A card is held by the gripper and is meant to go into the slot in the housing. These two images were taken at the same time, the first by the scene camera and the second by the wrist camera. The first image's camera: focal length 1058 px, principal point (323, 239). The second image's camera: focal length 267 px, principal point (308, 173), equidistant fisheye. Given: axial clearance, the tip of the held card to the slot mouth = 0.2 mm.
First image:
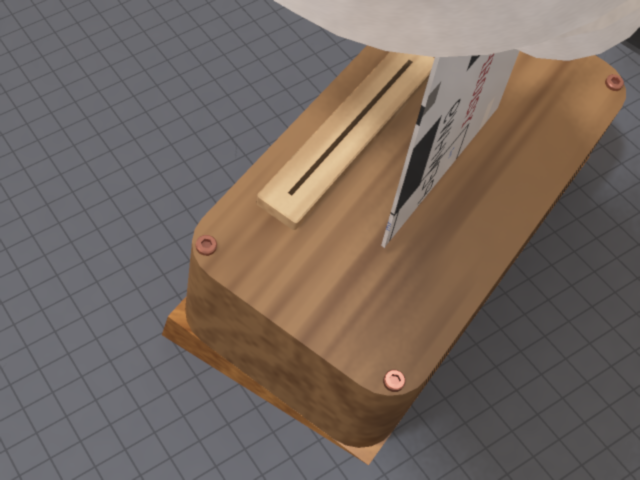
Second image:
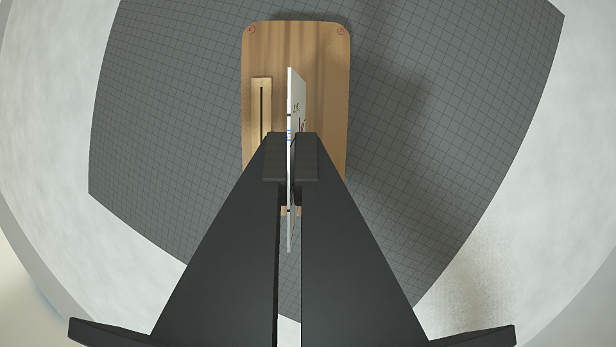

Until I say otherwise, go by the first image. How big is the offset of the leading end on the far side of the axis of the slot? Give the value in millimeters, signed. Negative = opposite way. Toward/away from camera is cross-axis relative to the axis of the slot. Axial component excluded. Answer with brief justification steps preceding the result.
Leading end at (442, 173), slot at (353, 124)
Gap along the axis ≈ 0.2 mm
Pushed straight in, it lands at (441, 174)
Its miss has a component of 15.3 px towards the camera
Scale that way ≈ 3.24 px/mm
Offset = 15.3 / 3.24 = 4.7 mm
Answer: -4.7

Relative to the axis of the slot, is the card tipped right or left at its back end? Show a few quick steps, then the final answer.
Leading end at (442, 173)
30 mm back along its center line: (468, 97)
If it were straight, that would be at (476, 101)
The difference has a component of 8.7 px left
At about 4.49 px/mm, that's 8.7 / 4.49 = 1.9 mm
Its back end leans asin(1.9 / 30) = 4° that way, so its leading end points right
Answer: left
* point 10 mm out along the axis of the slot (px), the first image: (360, 100)
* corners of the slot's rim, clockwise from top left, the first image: (407, 61), (411, 64), (294, 193), (289, 190)
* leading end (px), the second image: (304, 129)
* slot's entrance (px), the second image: (261, 132)
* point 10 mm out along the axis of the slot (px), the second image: (258, 135)
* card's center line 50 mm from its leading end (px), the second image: (298, 144)
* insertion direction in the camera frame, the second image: [-0.03, -0.28, 0.96]
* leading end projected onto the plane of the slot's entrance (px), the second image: (304, 129)
